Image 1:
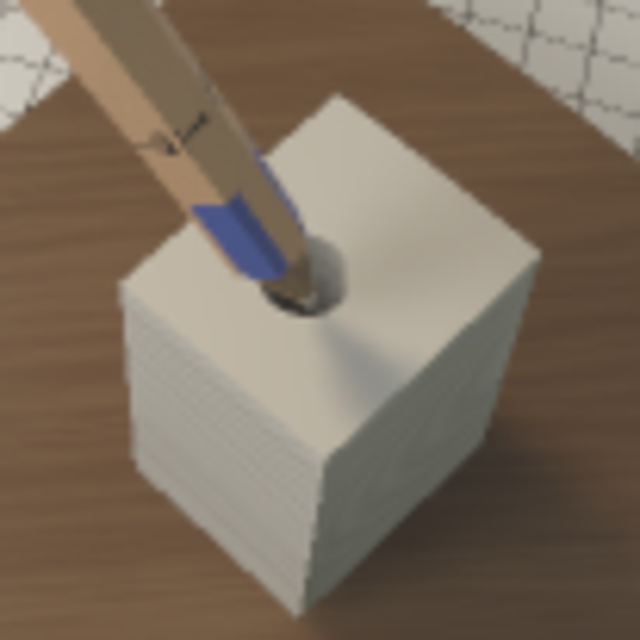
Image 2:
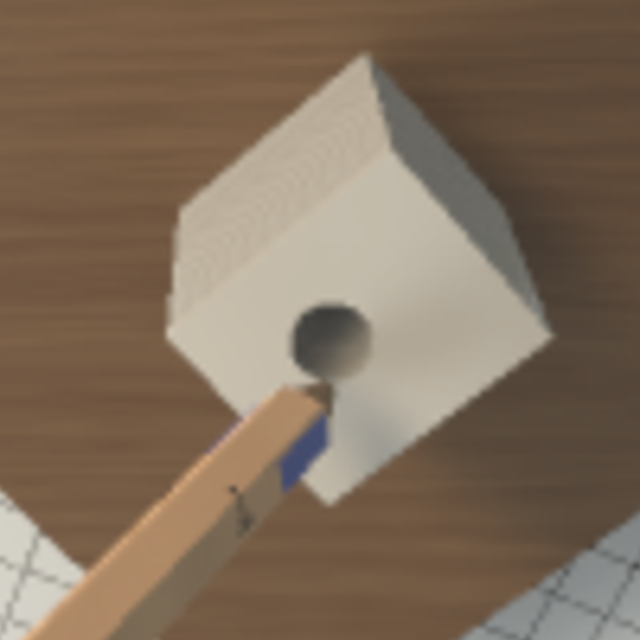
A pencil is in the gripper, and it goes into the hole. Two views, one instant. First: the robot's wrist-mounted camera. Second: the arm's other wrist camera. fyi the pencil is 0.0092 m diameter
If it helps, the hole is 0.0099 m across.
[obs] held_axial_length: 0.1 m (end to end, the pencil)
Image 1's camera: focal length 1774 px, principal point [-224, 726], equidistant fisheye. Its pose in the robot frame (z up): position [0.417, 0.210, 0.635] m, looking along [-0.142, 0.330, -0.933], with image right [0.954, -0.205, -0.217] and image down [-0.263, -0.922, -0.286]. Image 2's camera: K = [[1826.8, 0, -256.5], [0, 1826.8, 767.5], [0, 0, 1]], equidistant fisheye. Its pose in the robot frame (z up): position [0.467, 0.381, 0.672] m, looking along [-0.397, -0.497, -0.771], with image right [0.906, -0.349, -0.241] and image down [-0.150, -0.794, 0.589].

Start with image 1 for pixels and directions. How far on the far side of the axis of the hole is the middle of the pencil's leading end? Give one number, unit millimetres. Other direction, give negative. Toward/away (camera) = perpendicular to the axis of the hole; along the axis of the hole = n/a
-4.2
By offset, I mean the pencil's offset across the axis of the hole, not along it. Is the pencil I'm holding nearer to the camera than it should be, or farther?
It's nearer than it should be.
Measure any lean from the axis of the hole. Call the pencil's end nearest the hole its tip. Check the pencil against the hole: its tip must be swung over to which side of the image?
Left
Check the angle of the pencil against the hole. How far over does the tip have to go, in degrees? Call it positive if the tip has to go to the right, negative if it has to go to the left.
-22°
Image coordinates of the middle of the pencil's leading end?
[310, 304]
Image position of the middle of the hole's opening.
[304, 275]
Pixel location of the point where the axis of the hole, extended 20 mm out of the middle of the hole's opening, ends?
[313, 165]
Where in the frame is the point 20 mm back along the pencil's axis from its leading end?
[240, 205]
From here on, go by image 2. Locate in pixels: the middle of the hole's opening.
[332, 343]
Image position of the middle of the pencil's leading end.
[333, 382]
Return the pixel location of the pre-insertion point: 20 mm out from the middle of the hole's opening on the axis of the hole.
[339, 417]
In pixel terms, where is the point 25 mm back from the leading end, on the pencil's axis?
[252, 467]
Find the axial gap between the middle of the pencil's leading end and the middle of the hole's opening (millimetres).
1.3
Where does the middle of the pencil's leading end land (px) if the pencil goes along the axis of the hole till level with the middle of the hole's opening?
[332, 377]
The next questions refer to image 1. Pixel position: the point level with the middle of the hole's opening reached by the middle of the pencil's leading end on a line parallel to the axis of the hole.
[309, 311]
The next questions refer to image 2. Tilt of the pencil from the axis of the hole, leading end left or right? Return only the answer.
Right
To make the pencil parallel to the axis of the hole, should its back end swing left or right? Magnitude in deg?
22° right
